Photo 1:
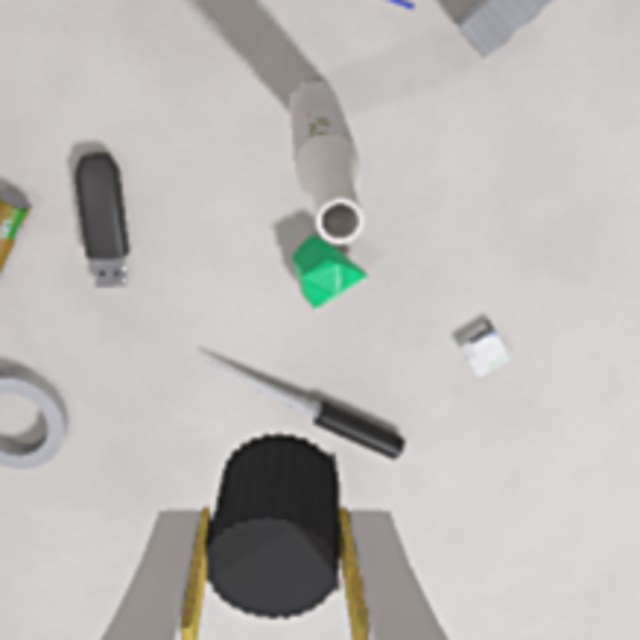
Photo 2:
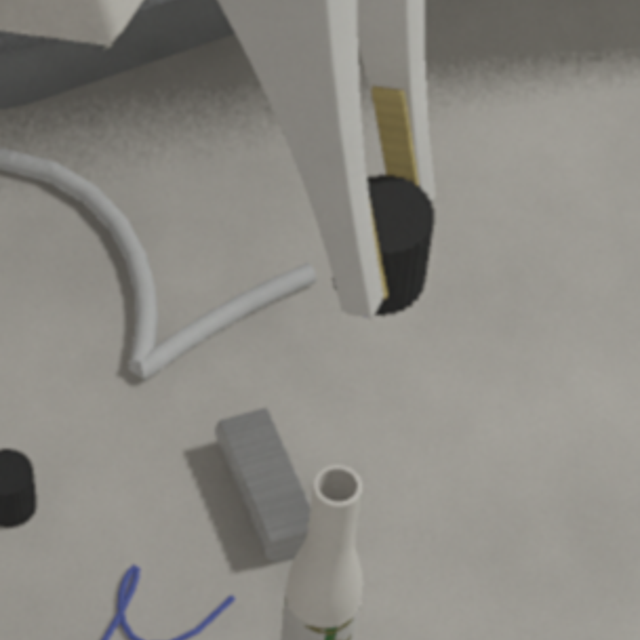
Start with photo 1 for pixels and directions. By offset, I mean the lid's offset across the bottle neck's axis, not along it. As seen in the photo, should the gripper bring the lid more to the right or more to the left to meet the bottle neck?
It should bring it more to the right.
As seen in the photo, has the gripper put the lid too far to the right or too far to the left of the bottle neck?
It has put it too far to the left.
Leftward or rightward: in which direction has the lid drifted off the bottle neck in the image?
Leftward
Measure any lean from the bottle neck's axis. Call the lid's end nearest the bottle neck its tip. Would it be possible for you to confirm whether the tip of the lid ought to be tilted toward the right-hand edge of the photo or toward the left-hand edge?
It ought to be tilted toward the left-hand edge.
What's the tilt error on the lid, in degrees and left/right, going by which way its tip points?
4.1° right
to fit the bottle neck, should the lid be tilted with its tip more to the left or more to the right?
left
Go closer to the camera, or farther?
Closer.
